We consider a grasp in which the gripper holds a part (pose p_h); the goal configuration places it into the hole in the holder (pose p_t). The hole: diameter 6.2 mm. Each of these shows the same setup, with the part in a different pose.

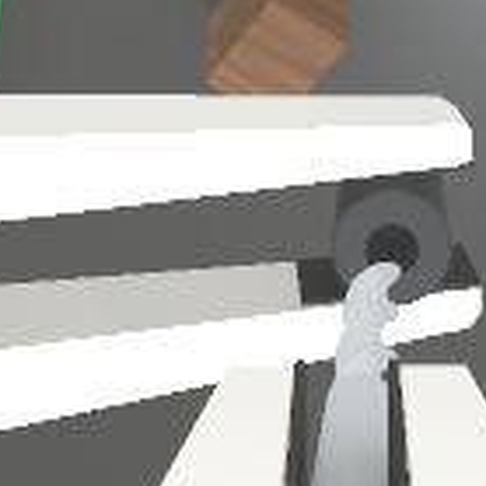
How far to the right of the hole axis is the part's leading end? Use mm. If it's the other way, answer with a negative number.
-1.7
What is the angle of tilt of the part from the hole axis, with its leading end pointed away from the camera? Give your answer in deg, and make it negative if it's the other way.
1
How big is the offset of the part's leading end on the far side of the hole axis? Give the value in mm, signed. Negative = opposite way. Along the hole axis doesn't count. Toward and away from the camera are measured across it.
0.0
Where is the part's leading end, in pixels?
[375, 278]
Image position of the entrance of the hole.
[391, 250]

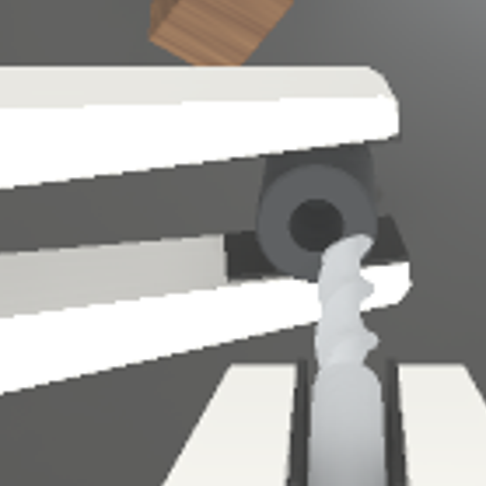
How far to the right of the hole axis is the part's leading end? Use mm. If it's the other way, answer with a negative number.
3.4
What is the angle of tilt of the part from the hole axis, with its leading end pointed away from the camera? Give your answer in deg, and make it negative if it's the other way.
0
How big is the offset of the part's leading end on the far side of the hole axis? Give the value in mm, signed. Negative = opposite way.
0.0
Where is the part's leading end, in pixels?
[346, 250]
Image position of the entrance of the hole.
[316, 225]
